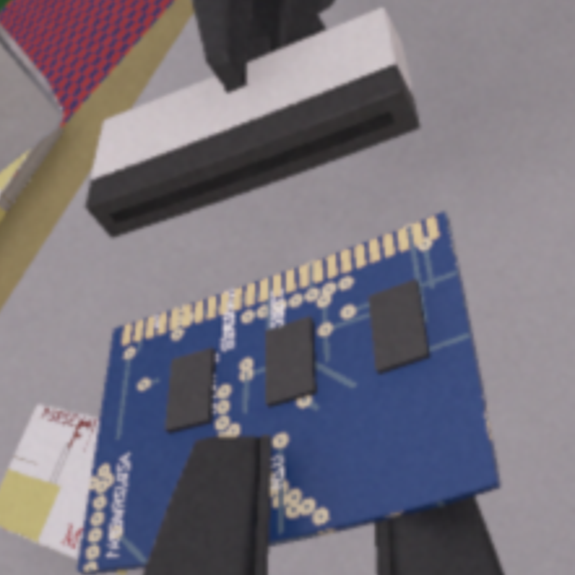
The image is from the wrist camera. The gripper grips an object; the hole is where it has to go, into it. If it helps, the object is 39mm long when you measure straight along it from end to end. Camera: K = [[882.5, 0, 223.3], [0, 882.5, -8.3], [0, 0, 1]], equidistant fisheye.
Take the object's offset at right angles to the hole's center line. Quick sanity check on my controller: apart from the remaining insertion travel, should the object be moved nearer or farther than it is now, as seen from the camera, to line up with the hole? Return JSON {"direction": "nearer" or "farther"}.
{"direction": "farther"}
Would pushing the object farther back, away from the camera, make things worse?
No
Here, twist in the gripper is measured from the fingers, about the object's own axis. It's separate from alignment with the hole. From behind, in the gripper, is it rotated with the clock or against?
against
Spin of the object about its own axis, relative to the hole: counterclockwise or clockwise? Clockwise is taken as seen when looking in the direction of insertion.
Counterclockwise
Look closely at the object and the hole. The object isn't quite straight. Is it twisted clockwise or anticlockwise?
anticlockwise
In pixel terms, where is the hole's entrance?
(245, 172)
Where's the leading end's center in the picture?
(270, 279)
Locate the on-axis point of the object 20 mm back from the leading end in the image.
(270, 403)
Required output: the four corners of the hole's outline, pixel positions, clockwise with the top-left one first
(108, 214), (389, 111), (396, 122), (116, 223)
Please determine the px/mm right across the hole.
6.1
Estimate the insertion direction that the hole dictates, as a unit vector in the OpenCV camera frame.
[0.04, -0.51, 0.86]
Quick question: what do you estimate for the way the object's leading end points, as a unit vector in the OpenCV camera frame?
[0.04, -0.51, 0.86]
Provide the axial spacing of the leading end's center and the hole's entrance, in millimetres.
28.6
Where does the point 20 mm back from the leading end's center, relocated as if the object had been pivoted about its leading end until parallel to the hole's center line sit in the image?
(270, 403)
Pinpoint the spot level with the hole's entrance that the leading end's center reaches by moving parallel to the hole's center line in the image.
(270, 142)
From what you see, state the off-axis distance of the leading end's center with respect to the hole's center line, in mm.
7.6
